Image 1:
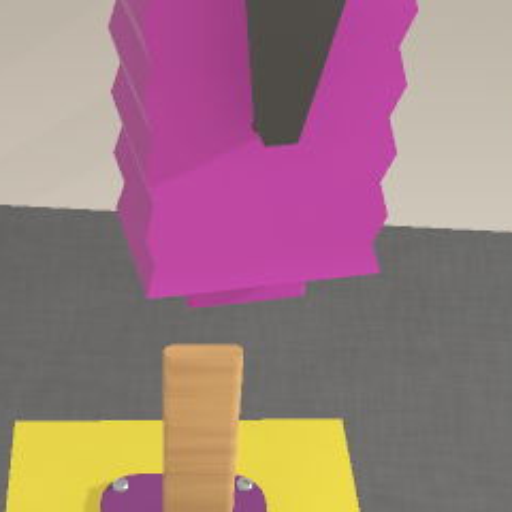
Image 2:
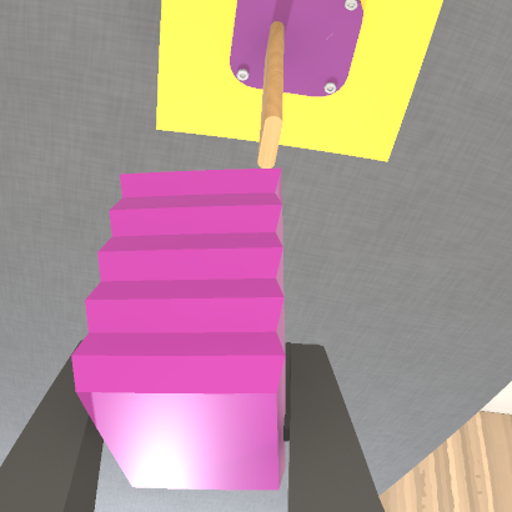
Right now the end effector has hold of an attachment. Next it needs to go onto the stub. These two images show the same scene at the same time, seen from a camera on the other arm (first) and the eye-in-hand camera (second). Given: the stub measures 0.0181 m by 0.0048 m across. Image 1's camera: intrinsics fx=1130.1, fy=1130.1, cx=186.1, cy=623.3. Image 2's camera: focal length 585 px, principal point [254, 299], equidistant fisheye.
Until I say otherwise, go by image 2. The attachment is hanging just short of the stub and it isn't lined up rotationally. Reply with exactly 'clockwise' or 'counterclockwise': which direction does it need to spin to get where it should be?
clockwise

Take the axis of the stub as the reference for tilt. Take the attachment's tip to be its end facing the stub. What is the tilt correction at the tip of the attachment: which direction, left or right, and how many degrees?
Right, 2°

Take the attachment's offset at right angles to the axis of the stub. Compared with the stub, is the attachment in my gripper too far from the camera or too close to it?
It's too far from the camera.

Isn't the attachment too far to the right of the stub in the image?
No
